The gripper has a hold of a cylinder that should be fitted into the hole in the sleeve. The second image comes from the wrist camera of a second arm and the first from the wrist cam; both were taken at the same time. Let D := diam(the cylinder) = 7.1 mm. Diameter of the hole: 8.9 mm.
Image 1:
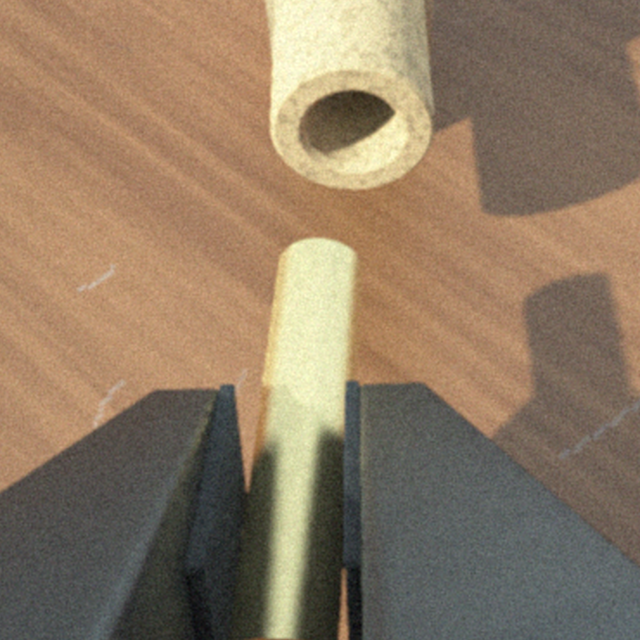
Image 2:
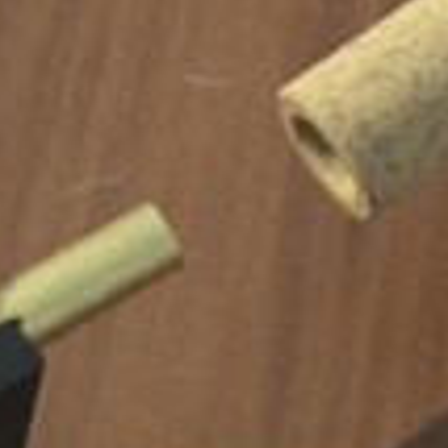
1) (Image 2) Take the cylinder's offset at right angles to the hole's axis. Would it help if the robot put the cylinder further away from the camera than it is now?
No
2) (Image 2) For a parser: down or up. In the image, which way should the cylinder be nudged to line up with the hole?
down
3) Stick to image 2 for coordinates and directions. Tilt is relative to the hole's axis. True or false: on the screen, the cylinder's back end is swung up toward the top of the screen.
True
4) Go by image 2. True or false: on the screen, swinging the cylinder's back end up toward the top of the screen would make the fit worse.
True
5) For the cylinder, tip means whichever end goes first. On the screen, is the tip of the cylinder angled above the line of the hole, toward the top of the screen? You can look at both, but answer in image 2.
No
